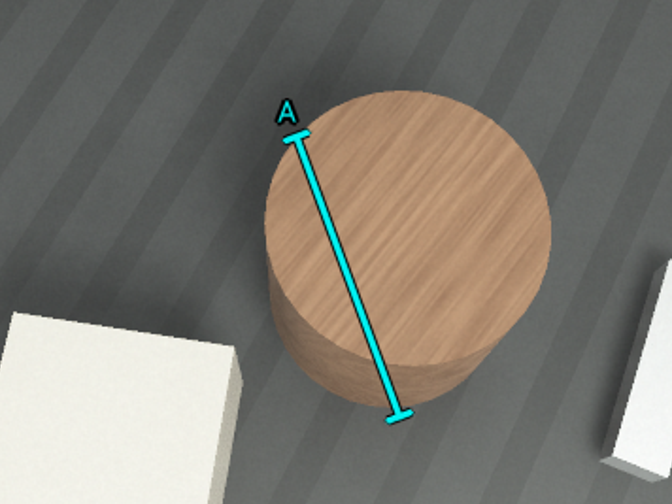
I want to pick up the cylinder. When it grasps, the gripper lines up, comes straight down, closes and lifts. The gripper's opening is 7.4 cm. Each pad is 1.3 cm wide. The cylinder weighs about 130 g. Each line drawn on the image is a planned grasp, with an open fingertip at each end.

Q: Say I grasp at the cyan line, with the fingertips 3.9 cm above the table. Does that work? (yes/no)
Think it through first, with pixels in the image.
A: Open fingertips: (296, 136) and (399, 416)
Way in: clear.
The fingers overlap it by 2.4 cm from their tips.
Width at the pads: 6.2 cm
Once gripped, the pads press on it about 15° from head-on.
Weight: about 130 g
Center of mass: (395, 258), 1.4 cm horizontally from the middle of where it's gripped
The pads can hold that.
Answer: yes
